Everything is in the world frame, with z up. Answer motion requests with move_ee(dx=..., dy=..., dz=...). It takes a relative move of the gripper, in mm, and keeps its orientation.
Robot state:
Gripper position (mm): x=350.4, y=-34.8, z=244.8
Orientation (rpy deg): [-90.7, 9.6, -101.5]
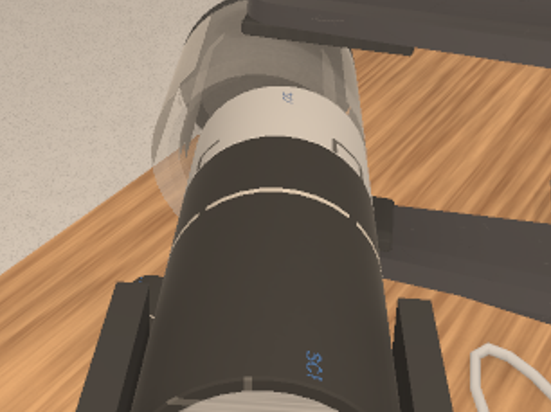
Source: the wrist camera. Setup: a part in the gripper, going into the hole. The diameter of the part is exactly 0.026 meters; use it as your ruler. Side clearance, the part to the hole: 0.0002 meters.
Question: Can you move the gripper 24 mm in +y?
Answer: move_ee(dx=0.0, dy=24.0, dz=0.0)
